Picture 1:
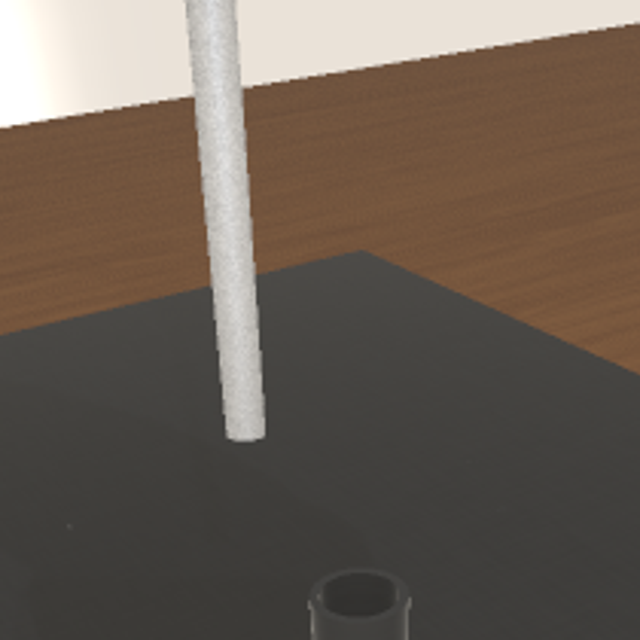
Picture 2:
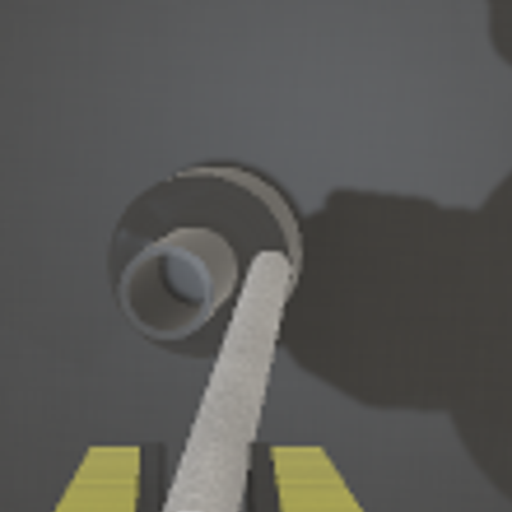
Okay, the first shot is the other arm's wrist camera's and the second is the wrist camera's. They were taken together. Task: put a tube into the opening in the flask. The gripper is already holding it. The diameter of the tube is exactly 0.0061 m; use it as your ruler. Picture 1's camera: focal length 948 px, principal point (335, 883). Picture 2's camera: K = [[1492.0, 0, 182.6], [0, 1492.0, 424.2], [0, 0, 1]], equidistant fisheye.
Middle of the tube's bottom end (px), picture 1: (246, 433)
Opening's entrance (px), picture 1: (359, 594)
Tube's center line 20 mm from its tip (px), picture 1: (233, 286)
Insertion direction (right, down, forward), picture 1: [0.04, 0.66, 0.75]
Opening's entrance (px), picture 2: (166, 292)
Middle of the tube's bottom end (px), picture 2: (270, 269)
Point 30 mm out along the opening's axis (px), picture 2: (131, 320)
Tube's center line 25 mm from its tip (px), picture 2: (261, 302)
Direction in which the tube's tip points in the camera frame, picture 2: [0.11, -0.28, 0.95]
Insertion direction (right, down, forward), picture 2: [0.16, -0.23, 0.96]
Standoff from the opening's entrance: 21 mm
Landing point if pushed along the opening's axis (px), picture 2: (283, 253)
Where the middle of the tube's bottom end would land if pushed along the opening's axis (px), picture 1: (259, 557)

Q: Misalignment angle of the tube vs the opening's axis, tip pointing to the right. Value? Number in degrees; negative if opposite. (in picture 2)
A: -3.1

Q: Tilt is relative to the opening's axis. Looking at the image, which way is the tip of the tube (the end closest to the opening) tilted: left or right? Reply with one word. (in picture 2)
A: left

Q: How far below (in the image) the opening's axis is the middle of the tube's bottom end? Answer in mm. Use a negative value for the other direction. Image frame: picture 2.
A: -7

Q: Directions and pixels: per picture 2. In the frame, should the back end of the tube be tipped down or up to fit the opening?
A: up
